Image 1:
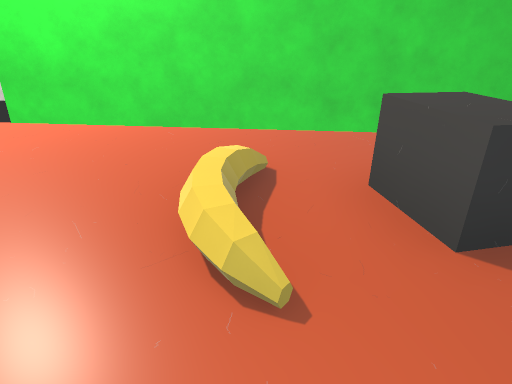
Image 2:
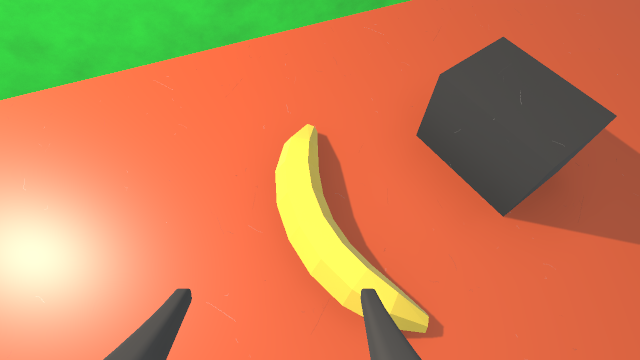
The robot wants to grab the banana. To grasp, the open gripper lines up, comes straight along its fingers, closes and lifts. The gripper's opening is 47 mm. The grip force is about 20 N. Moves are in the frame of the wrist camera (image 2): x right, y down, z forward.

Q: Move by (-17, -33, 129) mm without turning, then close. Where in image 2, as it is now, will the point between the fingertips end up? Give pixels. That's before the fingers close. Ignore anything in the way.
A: (272, 177)

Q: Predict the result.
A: A finger hits the banana on the way in.

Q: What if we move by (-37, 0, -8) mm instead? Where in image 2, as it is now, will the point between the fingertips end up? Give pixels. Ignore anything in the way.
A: (127, 303)
